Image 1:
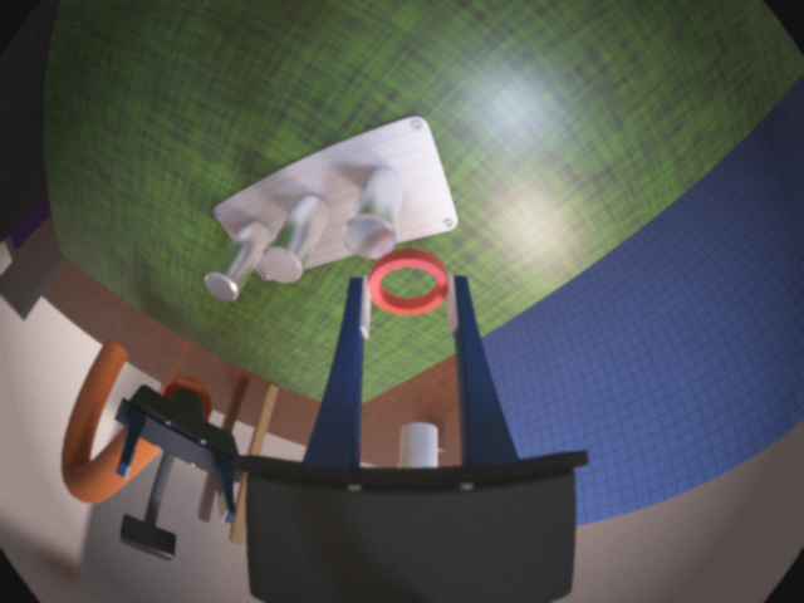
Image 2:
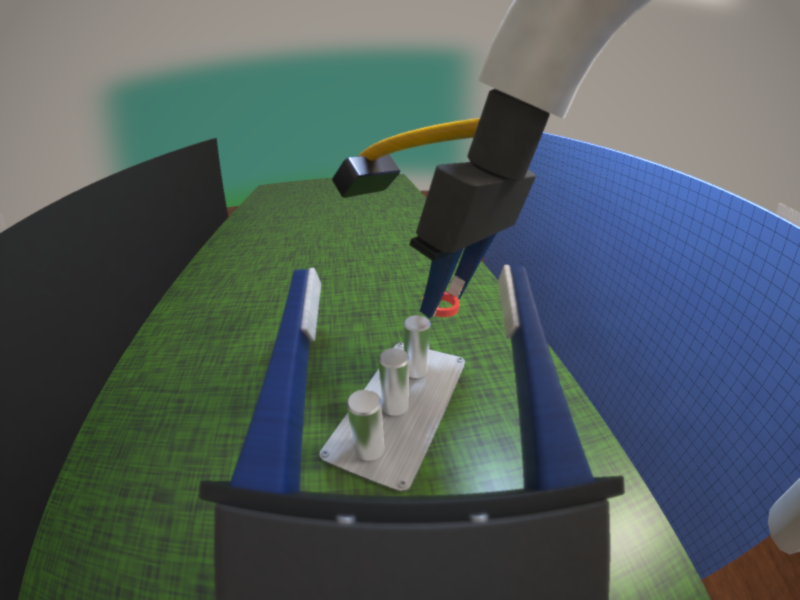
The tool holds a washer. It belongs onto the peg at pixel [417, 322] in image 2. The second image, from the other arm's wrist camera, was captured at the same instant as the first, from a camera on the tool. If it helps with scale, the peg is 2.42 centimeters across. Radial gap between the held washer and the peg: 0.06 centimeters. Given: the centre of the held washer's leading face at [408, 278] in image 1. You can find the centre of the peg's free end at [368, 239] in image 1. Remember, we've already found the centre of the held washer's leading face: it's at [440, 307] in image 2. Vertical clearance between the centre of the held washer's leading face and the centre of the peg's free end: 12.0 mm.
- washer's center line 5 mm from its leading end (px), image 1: [408, 286]
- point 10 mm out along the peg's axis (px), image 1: [365, 252]
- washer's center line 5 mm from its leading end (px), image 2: [440, 302]
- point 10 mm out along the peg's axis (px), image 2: [417, 312]
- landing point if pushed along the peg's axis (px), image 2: [439, 318]
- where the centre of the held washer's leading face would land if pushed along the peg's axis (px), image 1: [409, 260]
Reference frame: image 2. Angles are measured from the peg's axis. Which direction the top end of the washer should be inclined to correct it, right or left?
It should be inclined to the left.
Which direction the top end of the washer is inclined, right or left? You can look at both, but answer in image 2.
It is inclined to the right.
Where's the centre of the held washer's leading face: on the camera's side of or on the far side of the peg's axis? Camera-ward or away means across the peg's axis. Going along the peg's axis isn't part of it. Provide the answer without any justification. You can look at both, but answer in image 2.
far side
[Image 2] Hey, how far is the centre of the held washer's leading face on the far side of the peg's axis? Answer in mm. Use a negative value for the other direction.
8
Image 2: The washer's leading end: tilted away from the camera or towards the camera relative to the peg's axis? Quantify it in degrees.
towards, 1°
